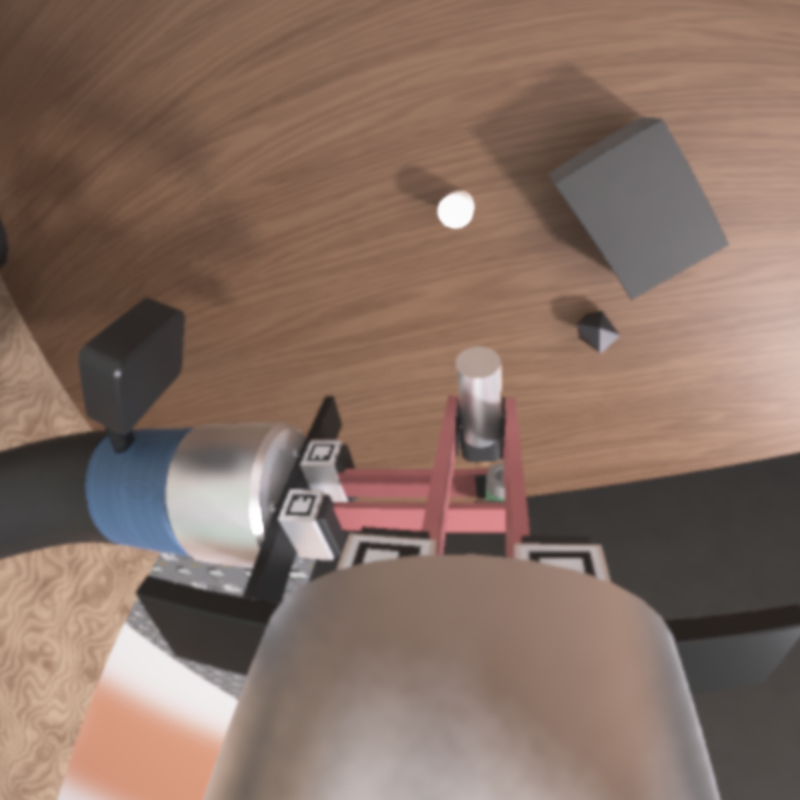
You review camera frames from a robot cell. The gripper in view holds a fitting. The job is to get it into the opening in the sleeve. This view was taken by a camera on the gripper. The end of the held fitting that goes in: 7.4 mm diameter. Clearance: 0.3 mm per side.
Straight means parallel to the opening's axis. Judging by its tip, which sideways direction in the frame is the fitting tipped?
Right

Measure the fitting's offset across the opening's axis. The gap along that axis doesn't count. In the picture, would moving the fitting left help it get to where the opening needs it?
No

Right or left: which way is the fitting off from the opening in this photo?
It's off to the left.

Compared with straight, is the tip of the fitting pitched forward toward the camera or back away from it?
The tip is pitched back away from the camera.

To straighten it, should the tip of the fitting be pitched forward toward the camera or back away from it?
The tip should be pitched forward toward the camera.

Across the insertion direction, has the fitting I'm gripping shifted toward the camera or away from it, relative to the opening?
It has shifted toward the camera.

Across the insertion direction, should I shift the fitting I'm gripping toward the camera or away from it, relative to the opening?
I should shift it away from the camera.

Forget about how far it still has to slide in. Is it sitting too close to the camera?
Yes
